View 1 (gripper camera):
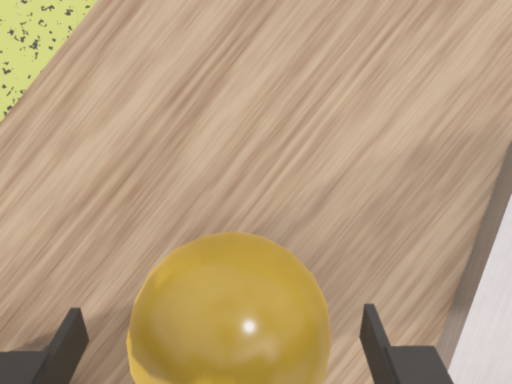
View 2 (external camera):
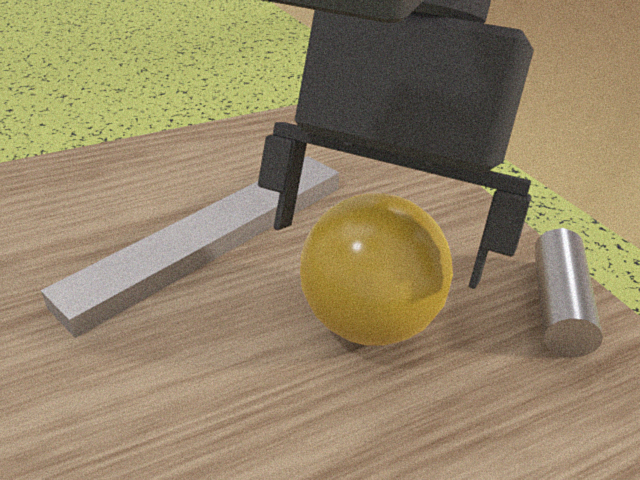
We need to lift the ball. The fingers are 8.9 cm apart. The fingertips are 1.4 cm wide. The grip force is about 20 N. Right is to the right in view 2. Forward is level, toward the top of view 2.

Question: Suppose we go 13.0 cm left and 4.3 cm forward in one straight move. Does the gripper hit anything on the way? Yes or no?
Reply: Yes
